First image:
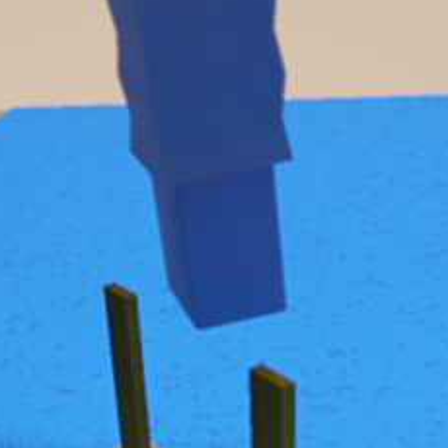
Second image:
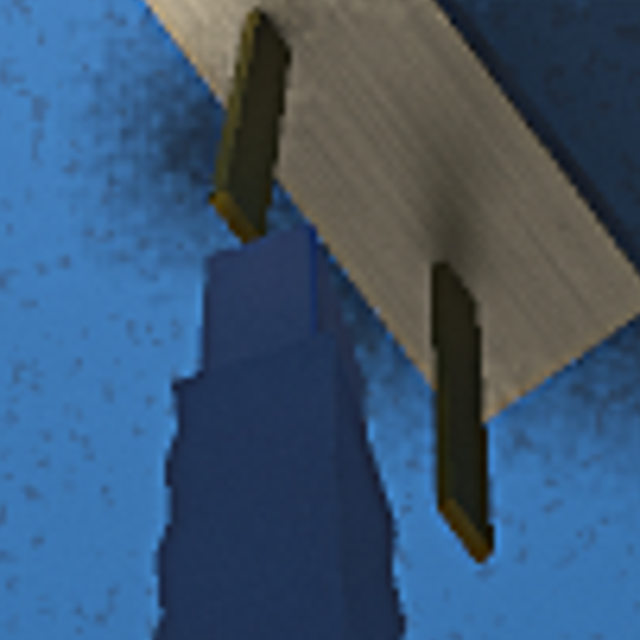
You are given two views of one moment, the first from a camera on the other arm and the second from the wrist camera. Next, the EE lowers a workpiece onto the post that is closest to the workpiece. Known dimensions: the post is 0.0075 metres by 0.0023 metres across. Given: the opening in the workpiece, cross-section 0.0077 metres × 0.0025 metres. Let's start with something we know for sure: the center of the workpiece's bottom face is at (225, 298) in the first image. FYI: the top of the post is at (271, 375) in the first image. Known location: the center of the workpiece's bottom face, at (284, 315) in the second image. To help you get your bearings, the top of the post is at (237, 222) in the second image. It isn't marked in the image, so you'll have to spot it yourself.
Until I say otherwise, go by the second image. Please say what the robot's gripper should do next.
Tilt the workpiece's tail end 4.4° left, pivoting on its leading end. Turn it 19.4° counterclockwise, as seen from its tail end. Shift the workpiece 6 mm left and 2 mm towards the camera. Then guide it straight on.
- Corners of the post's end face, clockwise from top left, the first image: (248, 368), (261, 363), (295, 382), (281, 387)
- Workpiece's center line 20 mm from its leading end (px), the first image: (205, 144)
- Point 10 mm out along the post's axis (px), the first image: (270, 304)
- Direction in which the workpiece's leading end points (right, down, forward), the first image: [0.14, 0.84, 0.53]
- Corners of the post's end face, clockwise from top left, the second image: (208, 200), (225, 188), (266, 244), (249, 256)
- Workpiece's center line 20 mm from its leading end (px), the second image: (284, 468)
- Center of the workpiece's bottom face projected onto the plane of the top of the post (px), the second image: (291, 252)
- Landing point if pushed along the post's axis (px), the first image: (228, 365)
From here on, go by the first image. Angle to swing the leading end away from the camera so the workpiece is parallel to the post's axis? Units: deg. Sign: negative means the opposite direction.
-0.3
